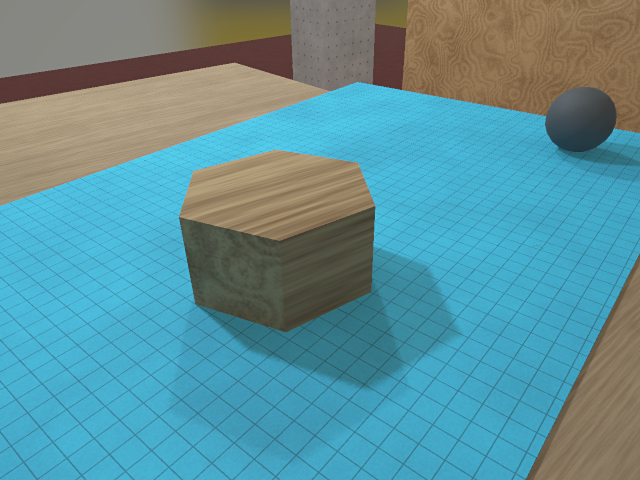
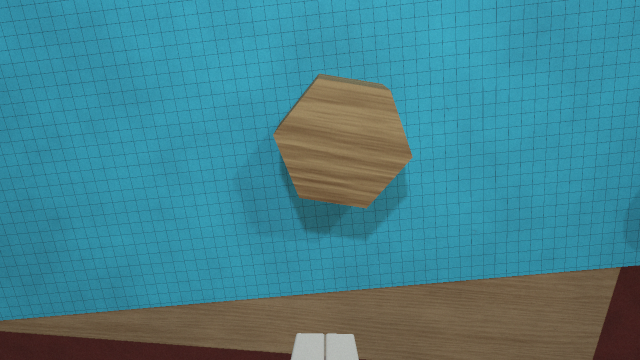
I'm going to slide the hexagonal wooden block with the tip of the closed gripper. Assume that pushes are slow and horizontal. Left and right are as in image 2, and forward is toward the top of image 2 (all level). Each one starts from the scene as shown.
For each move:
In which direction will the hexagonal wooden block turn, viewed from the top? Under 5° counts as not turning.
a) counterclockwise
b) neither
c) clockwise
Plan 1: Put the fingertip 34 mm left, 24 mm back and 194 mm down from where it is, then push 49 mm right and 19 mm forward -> a
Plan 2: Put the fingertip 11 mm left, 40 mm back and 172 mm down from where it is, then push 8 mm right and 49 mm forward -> c
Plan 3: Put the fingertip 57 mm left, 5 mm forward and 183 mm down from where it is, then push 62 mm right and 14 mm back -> a
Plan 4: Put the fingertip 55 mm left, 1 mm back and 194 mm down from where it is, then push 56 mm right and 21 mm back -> a
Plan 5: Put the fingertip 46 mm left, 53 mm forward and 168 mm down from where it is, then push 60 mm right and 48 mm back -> b
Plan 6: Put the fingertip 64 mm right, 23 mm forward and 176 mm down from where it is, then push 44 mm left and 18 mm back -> c
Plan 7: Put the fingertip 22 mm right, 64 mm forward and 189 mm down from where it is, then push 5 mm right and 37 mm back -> c
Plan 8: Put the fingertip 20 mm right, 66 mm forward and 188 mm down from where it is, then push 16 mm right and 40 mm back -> c
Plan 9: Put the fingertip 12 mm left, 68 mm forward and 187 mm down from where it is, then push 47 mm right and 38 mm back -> c
